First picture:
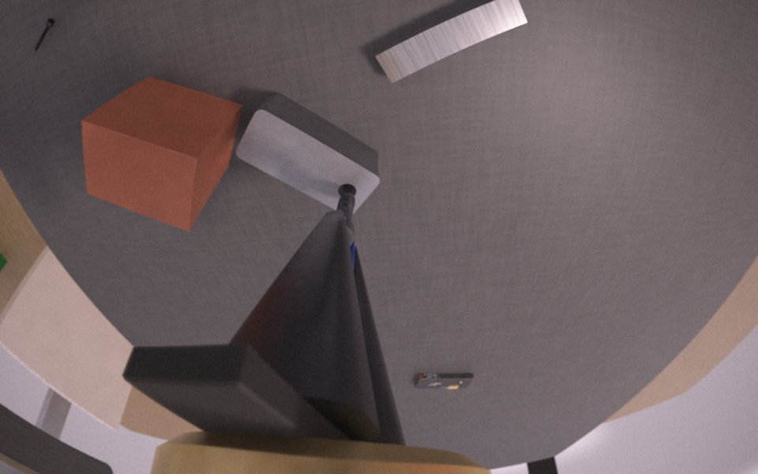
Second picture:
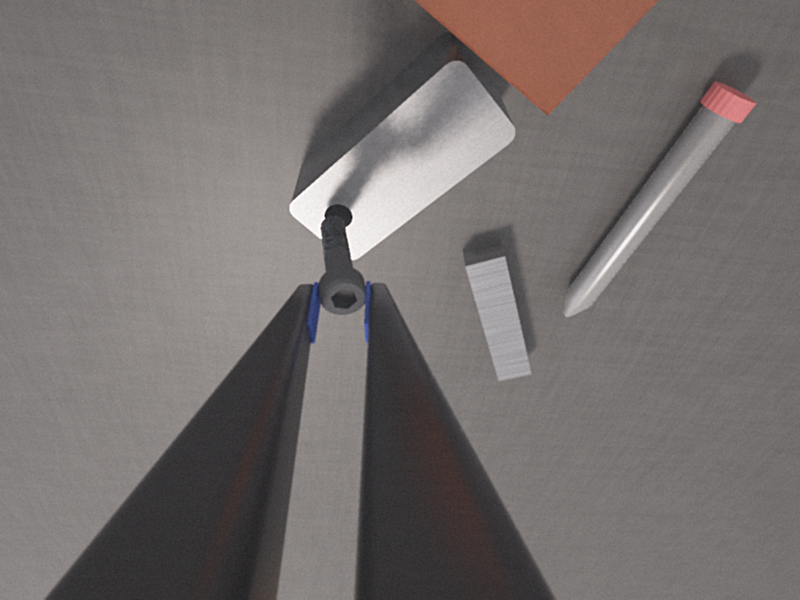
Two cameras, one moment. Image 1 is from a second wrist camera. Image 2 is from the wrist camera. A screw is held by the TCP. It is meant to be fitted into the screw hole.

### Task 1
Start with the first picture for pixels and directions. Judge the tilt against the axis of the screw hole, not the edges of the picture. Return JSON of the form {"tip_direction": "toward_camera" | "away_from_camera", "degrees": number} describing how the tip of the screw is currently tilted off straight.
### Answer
{"tip_direction": "away_from_camera", "degrees": 8.8}
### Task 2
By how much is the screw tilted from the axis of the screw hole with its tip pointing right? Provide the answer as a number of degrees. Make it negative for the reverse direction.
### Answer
3.6
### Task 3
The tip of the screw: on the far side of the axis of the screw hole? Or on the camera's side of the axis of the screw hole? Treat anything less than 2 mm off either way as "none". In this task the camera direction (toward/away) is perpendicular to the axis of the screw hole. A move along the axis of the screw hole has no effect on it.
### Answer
none
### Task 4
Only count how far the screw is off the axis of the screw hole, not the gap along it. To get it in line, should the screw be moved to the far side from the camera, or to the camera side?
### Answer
To the camera side, 1 mm.
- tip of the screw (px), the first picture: (347, 199)
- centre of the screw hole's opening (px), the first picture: (347, 191)
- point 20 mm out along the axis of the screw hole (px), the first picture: (344, 216)
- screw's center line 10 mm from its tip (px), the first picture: (345, 209)
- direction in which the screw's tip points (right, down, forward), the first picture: [0.03, -0.53, 0.85]
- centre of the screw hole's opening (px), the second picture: (338, 216)
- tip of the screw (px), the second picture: (332, 226)
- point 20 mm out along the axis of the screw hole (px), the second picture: (333, 254)
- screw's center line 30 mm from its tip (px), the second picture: (342, 287)
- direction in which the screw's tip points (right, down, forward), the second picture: [-0.18, -0.65, 0.74]
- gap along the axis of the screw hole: 5 mm
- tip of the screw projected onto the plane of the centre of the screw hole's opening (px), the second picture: (334, 217)
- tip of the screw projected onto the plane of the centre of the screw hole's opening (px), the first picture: (348, 193)
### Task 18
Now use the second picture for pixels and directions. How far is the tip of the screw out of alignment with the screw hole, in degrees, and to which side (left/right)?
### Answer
9.3 degrees, left
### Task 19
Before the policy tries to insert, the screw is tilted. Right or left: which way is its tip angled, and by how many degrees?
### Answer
Left, 9.3 degrees
